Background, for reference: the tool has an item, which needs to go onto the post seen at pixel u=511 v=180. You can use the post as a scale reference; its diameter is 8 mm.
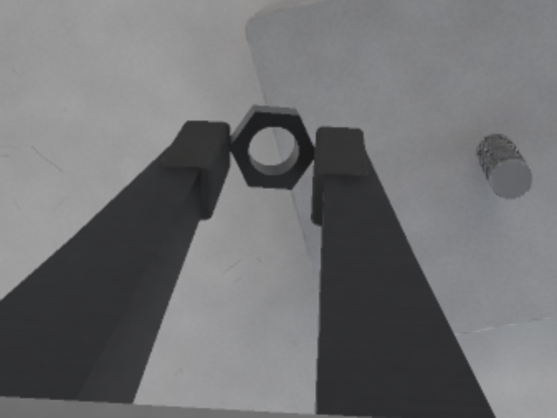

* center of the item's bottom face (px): (270, 142)
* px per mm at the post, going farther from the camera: 5.2
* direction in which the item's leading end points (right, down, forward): [-0.11, -0.23, 0.97]
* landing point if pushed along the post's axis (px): (276, 129)
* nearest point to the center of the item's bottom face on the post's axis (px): (520, 195)

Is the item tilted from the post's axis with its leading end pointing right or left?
left

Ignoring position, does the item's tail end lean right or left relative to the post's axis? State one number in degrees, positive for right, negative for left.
12

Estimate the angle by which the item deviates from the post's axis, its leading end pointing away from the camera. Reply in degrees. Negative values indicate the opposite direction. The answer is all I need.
2

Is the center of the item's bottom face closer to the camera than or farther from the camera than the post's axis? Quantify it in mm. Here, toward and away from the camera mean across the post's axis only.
closer, 13.6 mm

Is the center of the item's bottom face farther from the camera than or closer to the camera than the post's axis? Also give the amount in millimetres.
closer, 13.6 mm

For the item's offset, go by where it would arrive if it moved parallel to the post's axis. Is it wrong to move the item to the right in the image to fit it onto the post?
No

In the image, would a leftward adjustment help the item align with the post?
No
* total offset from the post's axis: 44.1 mm
